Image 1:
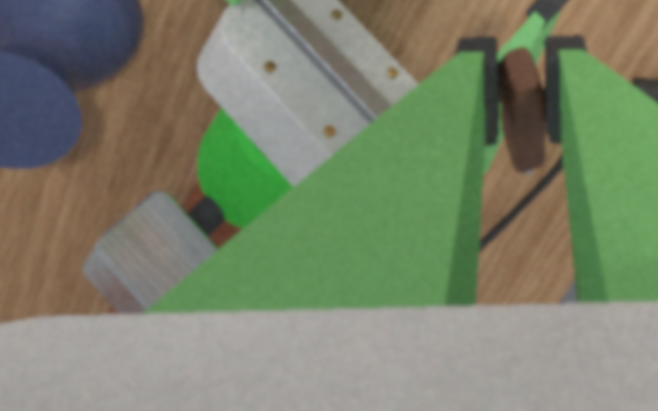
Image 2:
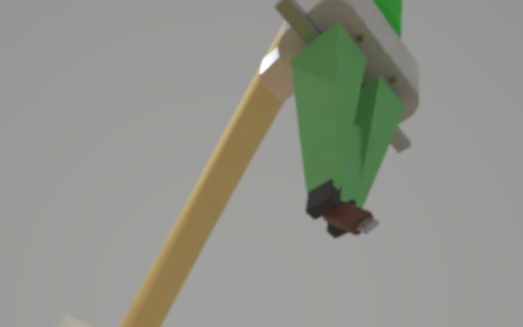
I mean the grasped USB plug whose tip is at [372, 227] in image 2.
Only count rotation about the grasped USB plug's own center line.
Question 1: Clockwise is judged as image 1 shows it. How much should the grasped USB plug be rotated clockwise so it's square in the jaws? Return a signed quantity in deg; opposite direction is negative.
16

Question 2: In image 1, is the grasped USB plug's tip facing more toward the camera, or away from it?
away
